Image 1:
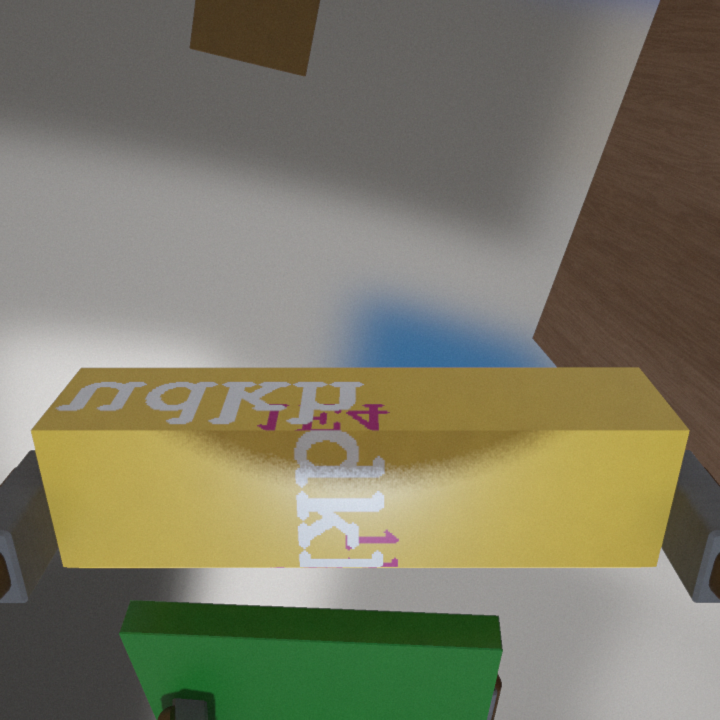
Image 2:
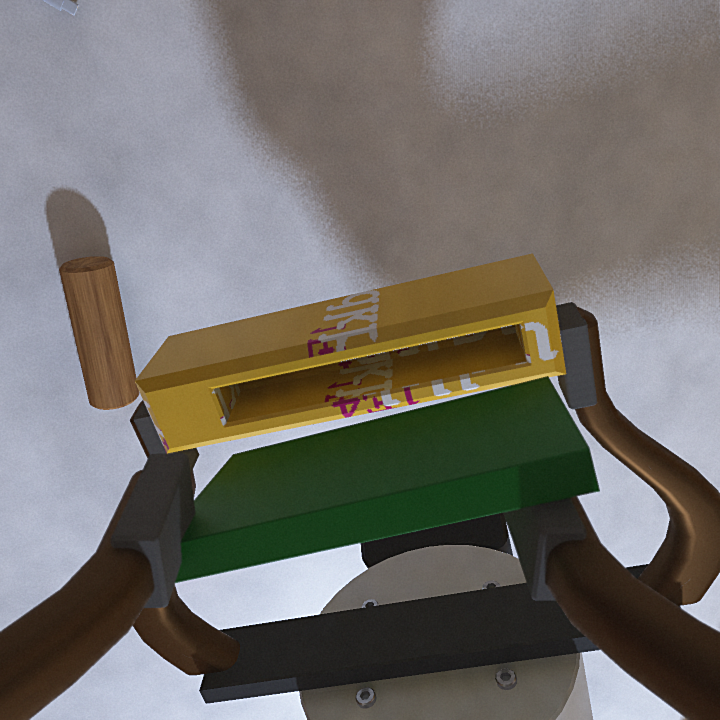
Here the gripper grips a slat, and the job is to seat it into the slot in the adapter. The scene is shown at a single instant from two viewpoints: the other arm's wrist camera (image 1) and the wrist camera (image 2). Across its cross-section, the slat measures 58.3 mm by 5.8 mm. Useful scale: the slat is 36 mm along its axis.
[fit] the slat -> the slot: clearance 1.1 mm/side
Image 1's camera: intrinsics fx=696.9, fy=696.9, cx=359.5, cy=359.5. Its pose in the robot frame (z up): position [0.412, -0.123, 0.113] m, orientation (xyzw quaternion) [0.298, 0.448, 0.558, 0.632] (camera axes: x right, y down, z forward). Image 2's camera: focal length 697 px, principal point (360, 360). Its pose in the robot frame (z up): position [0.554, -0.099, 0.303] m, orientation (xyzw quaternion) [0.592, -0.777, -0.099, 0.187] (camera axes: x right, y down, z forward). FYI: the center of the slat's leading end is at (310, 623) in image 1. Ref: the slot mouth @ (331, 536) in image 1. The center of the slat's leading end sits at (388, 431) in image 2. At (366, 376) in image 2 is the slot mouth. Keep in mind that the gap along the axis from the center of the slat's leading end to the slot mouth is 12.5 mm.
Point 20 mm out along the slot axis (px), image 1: (333, 631)
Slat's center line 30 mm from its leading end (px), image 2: (370, 501)
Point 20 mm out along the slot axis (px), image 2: (360, 431)
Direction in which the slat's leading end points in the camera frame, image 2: [0.12, -0.22, 0.97]
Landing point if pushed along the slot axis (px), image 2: (389, 397)
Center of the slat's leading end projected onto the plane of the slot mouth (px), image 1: (307, 561)
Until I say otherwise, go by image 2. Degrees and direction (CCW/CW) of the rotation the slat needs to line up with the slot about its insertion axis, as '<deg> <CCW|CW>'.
3 CW
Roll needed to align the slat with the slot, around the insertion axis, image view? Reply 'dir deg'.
cw 3
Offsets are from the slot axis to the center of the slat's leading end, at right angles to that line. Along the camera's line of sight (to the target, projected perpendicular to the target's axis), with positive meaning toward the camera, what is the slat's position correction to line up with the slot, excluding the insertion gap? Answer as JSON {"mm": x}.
{"mm": 4.2}
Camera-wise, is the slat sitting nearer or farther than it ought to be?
farther
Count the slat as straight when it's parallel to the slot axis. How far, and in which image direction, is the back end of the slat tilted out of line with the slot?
4° to the left
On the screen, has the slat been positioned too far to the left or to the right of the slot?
It has been positioned too far to the right.
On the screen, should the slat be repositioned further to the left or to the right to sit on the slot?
It should be repositioned further to the left.
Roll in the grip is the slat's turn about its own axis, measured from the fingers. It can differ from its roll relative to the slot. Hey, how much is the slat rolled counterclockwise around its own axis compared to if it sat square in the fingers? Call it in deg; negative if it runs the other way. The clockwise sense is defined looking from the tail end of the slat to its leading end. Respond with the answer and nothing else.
16
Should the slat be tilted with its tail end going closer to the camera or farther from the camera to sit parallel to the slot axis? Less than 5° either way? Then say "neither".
Farther
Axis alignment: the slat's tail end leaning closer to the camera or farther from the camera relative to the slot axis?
Closer
